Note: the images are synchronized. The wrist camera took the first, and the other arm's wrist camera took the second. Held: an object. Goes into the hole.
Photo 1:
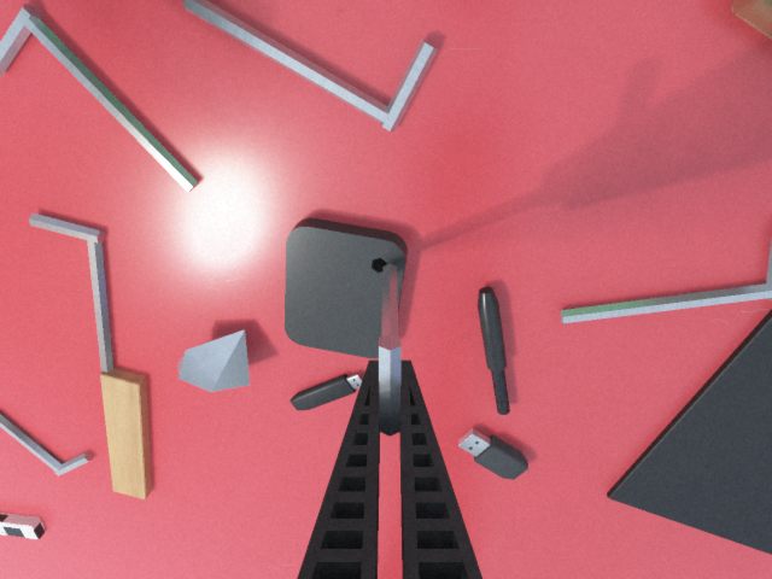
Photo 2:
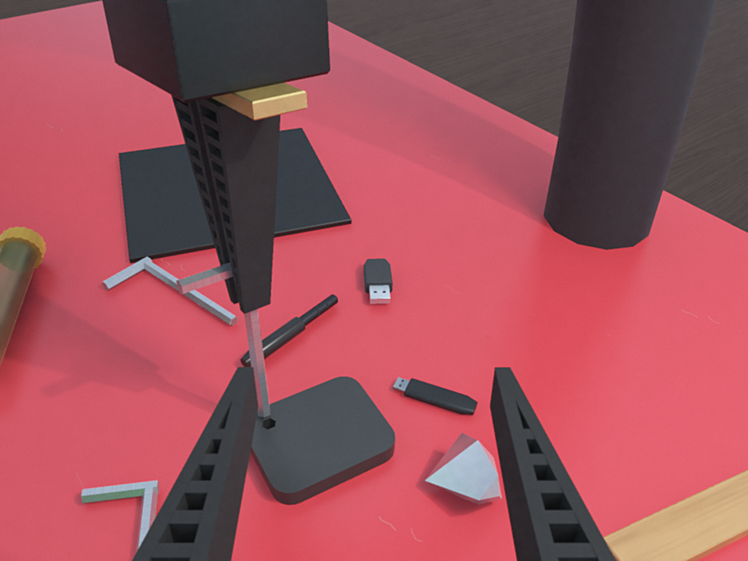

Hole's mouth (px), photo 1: [379, 265]
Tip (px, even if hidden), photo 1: [389, 269]
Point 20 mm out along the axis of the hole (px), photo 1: [371, 288]
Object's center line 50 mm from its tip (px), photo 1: [389, 345]
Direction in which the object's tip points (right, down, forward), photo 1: [0.00, -0.56, 0.83]
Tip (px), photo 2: [264, 413]
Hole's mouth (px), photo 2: [268, 423]
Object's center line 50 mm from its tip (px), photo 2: [253, 329]
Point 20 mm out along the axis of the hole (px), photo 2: [265, 395]
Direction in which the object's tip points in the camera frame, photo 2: [0.02, 0.86, 0.52]
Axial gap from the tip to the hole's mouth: 2.0 mm
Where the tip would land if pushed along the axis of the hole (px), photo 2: [264, 416]
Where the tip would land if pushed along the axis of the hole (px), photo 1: [390, 267]
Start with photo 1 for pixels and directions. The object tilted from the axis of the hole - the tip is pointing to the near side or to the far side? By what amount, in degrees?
Near side, 1 degree
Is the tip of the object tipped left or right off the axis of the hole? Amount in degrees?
Left, 9 degrees
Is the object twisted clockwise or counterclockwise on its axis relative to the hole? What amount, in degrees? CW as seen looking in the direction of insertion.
Counterclockwise, 7 degrees
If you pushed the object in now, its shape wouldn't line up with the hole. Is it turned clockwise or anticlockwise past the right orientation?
It's turned anticlockwise past it.
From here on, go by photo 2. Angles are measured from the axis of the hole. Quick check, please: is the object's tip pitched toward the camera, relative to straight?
Yes
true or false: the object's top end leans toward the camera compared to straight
false
